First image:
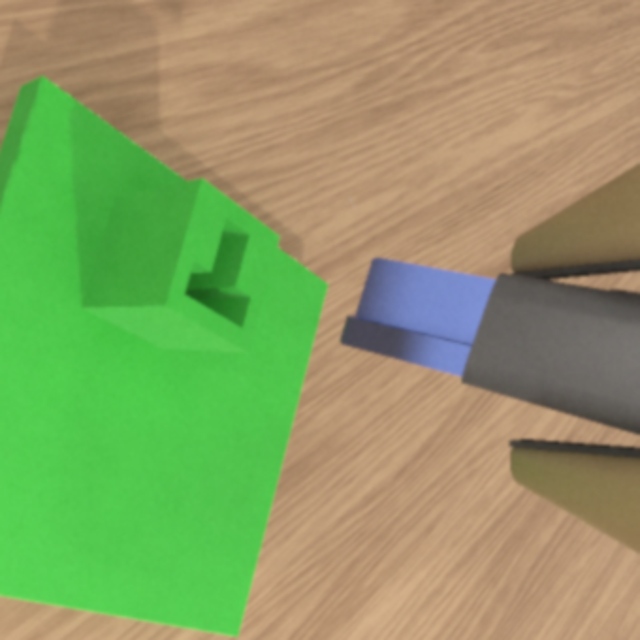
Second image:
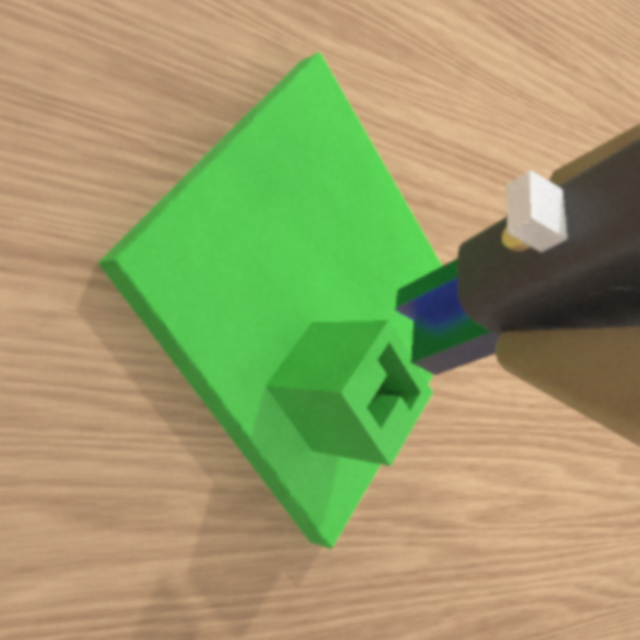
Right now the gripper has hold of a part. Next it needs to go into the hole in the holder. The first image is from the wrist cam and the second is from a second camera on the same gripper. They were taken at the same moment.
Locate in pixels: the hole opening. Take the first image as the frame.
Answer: (226, 268)
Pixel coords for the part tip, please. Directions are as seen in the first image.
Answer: (363, 300)
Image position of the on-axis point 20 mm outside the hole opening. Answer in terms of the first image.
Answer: (344, 259)
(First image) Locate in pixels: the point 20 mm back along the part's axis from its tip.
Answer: (514, 334)
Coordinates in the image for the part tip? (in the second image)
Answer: (423, 337)
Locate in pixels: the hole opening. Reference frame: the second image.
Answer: (389, 392)
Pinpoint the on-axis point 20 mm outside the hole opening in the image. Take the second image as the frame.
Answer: (492, 400)
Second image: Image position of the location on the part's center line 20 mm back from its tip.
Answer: (528, 292)
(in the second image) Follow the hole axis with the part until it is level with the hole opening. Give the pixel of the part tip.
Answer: (352, 337)
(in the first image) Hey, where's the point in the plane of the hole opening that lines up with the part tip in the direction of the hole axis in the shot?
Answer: (282, 302)
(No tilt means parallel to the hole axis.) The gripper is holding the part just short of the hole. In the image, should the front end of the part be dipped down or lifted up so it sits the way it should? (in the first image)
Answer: down
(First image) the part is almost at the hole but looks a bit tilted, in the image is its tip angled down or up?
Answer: its tip is angled up.
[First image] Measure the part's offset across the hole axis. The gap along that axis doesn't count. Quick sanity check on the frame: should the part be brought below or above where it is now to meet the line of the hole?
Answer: Above
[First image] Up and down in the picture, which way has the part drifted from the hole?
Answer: Down
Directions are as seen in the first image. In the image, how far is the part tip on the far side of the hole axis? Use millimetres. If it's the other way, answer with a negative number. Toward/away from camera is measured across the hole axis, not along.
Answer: 14.1
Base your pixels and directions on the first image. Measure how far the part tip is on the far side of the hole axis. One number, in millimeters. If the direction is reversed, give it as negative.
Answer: 14.1
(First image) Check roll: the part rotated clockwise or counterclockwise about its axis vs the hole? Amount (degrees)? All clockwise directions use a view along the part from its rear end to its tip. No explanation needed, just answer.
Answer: 19 degrees counterclockwise
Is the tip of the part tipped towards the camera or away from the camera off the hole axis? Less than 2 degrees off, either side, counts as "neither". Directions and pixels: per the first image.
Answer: towards
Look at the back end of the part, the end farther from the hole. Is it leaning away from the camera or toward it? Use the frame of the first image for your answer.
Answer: Away
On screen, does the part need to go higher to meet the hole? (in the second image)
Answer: No
